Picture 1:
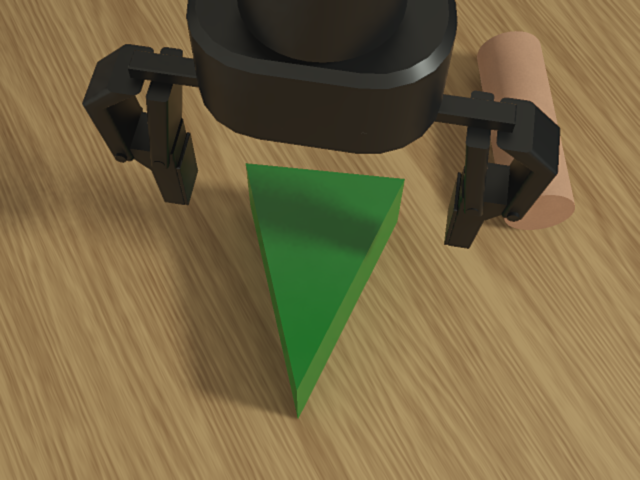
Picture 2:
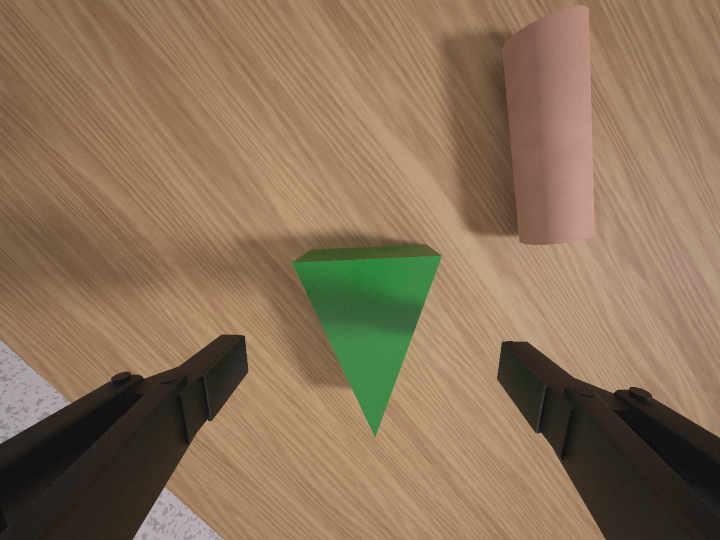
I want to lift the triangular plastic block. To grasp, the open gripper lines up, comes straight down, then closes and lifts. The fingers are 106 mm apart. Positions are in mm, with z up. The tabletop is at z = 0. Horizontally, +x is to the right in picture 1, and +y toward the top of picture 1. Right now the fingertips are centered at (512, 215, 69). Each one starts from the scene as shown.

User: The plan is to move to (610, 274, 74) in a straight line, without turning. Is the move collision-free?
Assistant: Yes

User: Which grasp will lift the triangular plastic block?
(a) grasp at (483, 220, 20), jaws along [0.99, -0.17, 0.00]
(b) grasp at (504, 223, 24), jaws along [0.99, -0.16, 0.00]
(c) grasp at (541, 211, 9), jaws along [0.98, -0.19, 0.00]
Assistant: (b)
